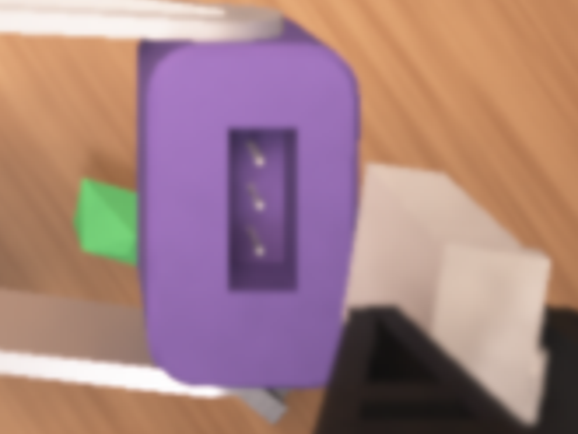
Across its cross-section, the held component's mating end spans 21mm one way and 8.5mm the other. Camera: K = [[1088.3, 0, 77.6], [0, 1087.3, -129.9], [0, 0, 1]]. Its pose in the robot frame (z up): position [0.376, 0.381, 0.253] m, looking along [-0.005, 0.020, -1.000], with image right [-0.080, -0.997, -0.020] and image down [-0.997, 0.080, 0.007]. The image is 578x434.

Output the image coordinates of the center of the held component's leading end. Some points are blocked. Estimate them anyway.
[390, 261]
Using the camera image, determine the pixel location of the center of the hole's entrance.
[262, 209]
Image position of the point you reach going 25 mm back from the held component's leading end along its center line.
[472, 374]
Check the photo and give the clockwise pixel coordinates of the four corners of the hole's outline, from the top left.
[227, 127], [298, 127], [297, 291], [227, 291]
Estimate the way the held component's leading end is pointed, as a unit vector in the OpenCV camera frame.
[0.00, -0.03, 1.00]
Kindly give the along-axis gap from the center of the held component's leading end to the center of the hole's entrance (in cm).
2.4 cm
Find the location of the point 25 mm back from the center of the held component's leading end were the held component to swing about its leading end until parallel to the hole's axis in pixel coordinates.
[473, 368]
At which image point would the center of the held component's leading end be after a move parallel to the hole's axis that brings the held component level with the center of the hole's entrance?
[337, 193]
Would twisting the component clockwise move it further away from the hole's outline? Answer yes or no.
Yes
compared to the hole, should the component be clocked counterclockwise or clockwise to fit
counterclockwise
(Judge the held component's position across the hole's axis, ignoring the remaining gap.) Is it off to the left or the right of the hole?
right
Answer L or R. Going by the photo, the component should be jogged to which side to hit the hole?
L
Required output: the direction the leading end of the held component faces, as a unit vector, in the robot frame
[0.02, 0.02, -1.00]
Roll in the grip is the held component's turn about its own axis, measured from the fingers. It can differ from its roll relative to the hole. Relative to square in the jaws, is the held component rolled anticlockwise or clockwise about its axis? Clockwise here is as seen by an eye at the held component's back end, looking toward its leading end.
clockwise
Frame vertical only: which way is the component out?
Toward the top
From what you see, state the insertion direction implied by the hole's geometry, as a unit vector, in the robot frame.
[0.00, 0.02, -1.00]
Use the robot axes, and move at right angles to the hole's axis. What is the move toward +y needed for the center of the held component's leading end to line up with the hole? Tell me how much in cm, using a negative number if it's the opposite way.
1.0
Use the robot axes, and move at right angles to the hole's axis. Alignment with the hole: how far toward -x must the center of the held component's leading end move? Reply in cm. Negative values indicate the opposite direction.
0.1
